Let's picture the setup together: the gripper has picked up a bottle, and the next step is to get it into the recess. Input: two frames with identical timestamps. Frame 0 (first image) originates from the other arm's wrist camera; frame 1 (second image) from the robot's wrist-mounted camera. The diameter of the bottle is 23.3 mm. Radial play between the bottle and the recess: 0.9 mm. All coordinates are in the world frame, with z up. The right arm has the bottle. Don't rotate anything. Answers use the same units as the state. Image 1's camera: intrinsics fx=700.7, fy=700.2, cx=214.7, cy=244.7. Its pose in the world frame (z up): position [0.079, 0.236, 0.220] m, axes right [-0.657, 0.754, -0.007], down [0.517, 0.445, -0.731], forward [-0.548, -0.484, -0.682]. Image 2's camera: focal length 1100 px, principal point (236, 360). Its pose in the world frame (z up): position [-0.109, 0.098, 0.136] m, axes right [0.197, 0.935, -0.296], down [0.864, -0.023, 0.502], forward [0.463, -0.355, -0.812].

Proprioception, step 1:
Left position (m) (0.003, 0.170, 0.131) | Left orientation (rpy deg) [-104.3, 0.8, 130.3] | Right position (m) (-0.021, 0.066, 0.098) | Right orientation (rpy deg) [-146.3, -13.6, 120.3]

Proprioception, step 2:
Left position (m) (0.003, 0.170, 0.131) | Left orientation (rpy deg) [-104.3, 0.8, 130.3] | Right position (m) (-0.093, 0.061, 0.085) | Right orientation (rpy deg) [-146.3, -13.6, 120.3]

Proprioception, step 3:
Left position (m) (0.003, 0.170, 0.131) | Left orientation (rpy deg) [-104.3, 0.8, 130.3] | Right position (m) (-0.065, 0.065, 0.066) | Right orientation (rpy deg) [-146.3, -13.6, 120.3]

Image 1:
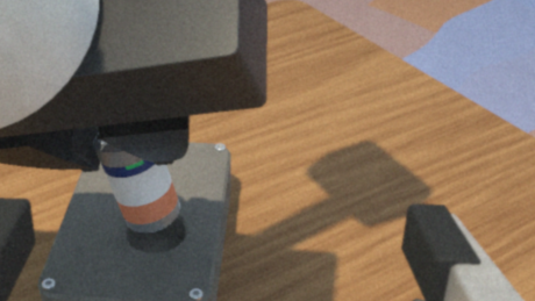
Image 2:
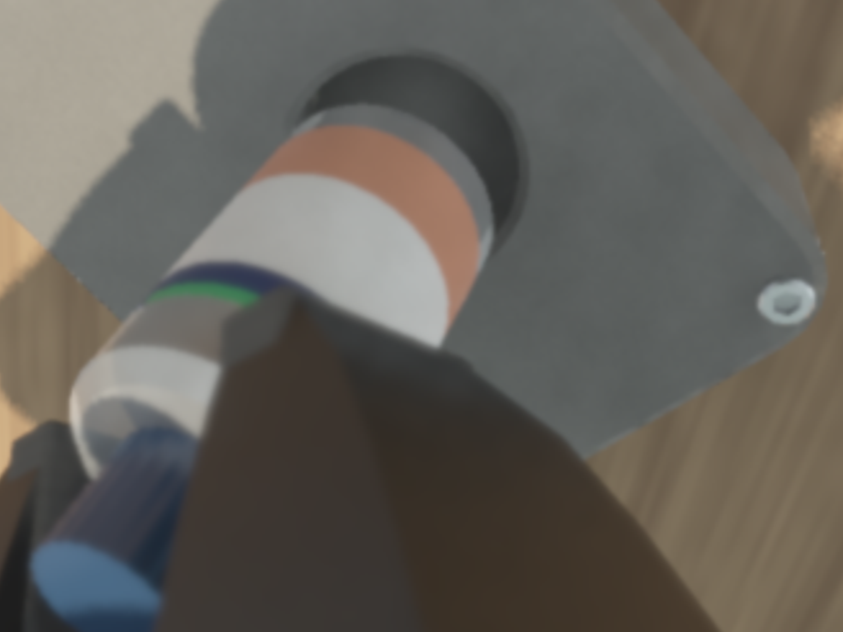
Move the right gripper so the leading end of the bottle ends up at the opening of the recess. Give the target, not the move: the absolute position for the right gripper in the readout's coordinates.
(-0.065, 0.065, 0.059)

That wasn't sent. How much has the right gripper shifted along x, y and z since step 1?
(-0.044, -0.001, -0.032)

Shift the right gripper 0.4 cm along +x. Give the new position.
(-0.061, 0.065, 0.066)
